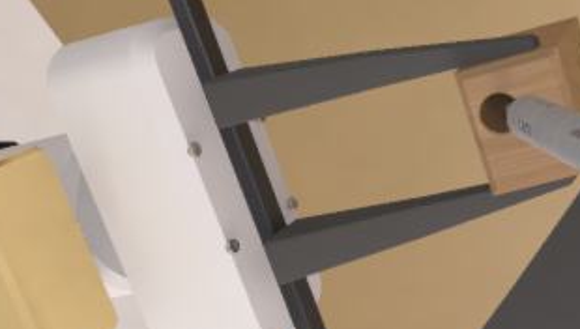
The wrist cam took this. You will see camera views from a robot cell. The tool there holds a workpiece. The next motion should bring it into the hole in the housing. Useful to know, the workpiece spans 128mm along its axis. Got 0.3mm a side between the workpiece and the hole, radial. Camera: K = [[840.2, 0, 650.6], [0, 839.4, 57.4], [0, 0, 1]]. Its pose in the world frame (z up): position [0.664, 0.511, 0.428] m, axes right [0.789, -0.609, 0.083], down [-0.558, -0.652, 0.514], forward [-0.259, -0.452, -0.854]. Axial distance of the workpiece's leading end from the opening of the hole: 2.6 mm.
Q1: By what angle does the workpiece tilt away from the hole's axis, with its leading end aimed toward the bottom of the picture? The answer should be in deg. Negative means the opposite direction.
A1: +7

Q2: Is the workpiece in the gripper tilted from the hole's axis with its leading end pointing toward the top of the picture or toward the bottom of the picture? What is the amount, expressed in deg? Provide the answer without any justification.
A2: Down, 7°
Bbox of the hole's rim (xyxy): [479, 93, 520, 133]

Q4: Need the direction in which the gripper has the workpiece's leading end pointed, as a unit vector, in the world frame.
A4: [-0.52, -0.12, -0.84]
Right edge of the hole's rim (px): (520, 113)
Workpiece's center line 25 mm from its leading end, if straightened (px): (488, 130)

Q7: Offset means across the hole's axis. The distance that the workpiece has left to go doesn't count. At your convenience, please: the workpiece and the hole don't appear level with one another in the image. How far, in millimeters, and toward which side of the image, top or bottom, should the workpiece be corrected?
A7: Toward the bottom, 2.8 mm

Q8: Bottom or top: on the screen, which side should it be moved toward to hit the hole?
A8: bottom
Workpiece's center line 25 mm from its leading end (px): (529, 117)
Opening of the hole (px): (499, 113)
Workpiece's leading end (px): (506, 106)

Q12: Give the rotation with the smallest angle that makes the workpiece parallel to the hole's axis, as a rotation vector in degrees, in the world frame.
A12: [-10, -23, 9]
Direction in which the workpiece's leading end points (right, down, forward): [-0.41, -0.06, 0.91]

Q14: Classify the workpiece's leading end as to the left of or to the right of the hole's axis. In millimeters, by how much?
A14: Right, 2.6 mm

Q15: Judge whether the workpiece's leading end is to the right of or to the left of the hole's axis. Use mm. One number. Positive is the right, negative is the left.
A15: +2.6
